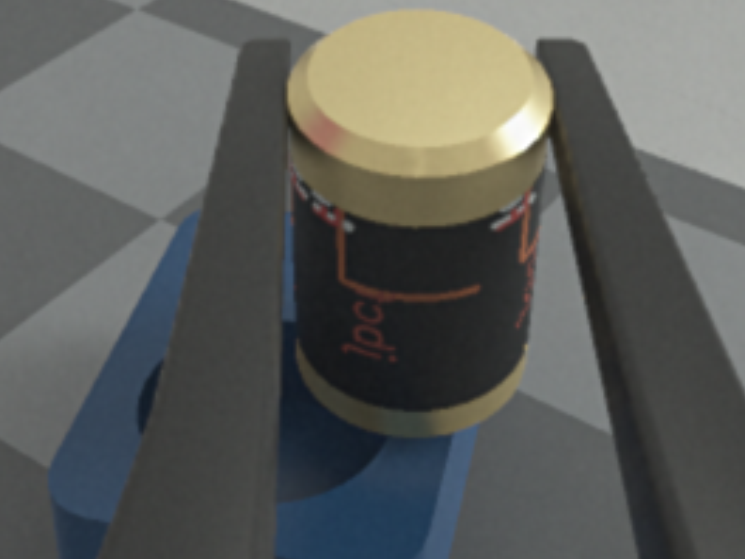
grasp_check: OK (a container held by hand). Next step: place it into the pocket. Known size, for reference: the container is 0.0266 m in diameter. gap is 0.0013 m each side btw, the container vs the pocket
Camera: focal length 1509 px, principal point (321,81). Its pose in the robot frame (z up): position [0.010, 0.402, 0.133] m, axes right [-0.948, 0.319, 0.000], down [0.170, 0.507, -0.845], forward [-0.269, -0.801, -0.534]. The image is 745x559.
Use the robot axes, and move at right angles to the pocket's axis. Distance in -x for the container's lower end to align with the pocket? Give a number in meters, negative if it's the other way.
-0.0179

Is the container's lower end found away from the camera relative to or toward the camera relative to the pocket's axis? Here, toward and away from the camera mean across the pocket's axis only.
away

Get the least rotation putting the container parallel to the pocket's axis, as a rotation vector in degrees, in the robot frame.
[5, -2, 0]

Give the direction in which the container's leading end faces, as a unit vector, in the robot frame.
[-0.04, -0.08, -1.00]

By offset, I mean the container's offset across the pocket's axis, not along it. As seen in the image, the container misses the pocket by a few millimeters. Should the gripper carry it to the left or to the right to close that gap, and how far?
To the left, 16.6 mm

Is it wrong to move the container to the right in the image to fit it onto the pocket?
Yes

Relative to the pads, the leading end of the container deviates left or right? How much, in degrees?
right, 1°

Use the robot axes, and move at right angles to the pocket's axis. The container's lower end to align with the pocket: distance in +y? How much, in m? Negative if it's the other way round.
0.0009

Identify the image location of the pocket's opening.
(265,405)

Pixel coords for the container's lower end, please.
(410,357)

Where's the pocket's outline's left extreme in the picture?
(137,403)

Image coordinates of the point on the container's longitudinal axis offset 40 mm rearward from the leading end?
(419,86)

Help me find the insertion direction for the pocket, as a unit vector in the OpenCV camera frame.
[0.00, 0.85, 0.53]

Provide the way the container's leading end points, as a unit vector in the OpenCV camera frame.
[0.01, 0.79, 0.61]

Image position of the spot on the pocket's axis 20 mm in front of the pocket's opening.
(262,267)

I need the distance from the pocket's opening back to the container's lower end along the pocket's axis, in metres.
0.0012 m

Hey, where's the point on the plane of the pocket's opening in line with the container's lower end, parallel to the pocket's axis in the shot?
(410,365)
